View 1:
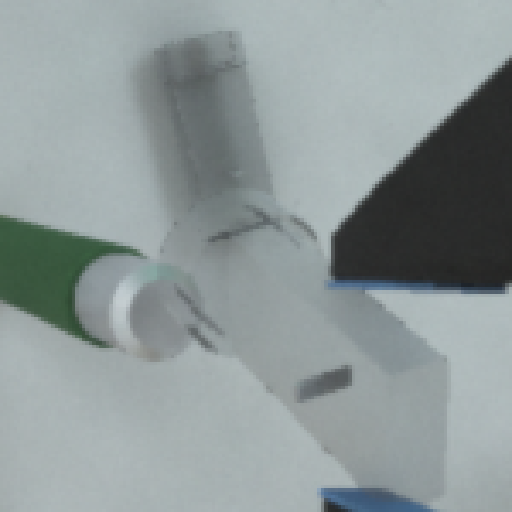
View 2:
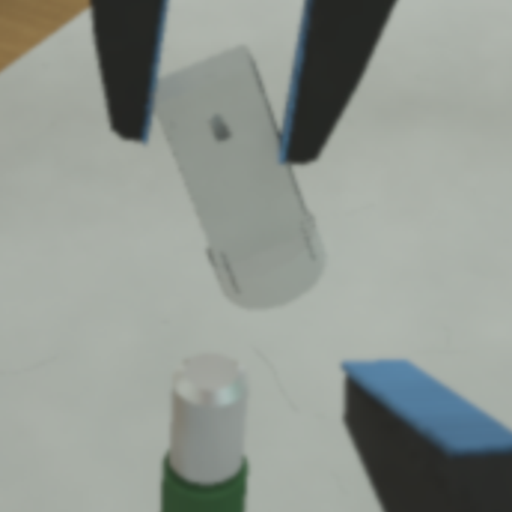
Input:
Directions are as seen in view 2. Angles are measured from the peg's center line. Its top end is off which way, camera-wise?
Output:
Toward the camera.
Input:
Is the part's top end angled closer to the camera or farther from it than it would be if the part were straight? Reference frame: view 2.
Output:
It's angled closer to the camera.
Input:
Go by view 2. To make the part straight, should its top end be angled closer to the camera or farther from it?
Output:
It should be angled farther from the camera.
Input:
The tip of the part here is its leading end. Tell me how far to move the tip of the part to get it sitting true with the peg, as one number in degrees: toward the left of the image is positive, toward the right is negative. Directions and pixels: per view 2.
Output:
19.4°
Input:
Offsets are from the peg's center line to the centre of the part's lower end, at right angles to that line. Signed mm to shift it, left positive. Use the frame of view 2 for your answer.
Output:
9.9 mm
